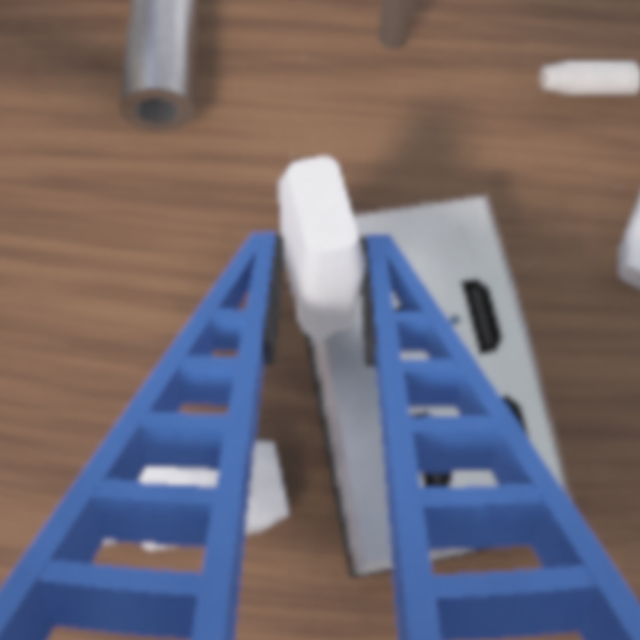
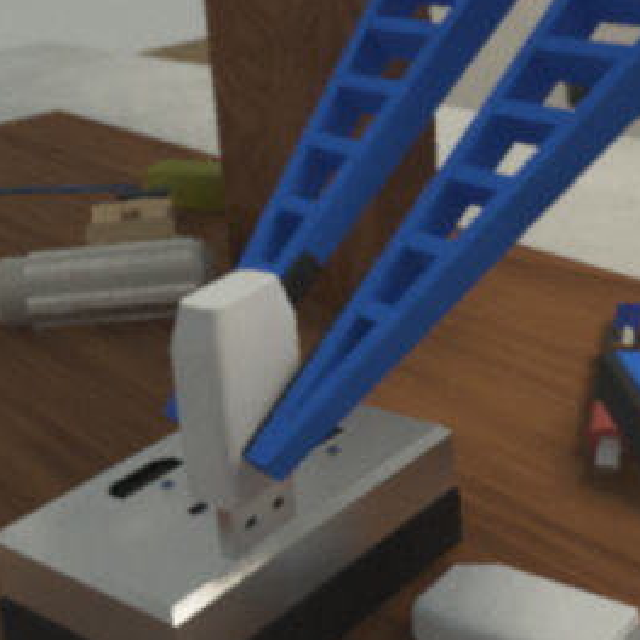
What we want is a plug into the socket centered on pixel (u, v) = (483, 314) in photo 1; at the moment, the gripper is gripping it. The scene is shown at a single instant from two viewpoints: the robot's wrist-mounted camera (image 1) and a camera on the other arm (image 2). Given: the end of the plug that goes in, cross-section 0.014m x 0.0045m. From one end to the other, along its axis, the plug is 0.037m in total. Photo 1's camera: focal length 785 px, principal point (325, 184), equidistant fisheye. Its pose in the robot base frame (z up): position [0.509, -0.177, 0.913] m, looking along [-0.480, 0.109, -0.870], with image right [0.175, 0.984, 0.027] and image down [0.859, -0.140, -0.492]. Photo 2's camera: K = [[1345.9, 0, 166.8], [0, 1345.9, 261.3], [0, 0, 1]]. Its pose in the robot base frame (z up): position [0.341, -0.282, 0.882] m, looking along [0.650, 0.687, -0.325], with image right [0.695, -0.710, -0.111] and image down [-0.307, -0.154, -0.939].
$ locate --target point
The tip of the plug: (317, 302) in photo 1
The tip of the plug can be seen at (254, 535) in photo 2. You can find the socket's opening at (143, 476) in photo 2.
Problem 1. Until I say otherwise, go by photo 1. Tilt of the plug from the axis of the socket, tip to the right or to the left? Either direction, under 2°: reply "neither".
neither
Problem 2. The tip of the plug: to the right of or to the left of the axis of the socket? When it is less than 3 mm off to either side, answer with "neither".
left
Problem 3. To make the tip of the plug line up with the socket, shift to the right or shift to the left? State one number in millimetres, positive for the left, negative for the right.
-29.2
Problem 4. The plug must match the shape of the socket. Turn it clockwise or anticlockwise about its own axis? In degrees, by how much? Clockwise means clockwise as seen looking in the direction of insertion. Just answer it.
clockwise, 3°
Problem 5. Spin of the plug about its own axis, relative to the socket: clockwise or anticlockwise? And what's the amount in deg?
anticlockwise, 3°
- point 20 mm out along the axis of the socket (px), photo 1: (508, 271)
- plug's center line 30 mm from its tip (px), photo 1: (320, 226)
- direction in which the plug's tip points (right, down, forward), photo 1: [-0.03, 0.49, 0.87]
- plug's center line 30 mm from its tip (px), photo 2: (234, 338)
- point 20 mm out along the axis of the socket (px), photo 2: (128, 361)
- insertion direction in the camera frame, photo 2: [0.11, 0.94, 0.32]
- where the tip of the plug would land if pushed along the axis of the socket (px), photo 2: (256, 551)
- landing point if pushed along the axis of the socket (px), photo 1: (316, 307)
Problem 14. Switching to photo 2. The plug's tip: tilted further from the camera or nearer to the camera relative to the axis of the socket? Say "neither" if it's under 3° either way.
neither
